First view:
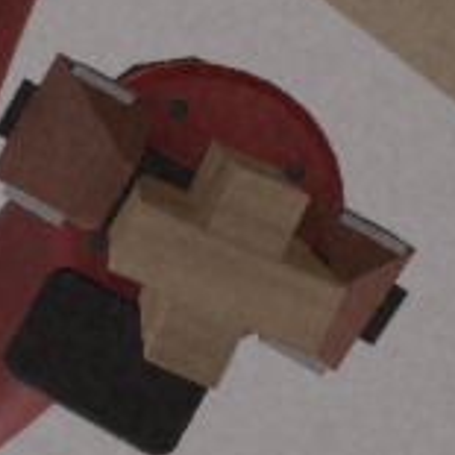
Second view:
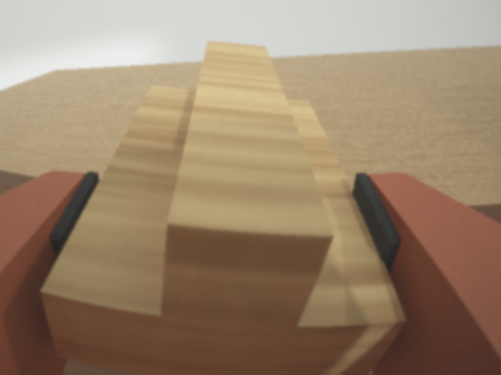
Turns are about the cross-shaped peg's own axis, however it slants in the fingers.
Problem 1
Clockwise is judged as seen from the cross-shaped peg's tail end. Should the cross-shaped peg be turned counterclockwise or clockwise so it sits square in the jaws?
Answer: counterclockwise
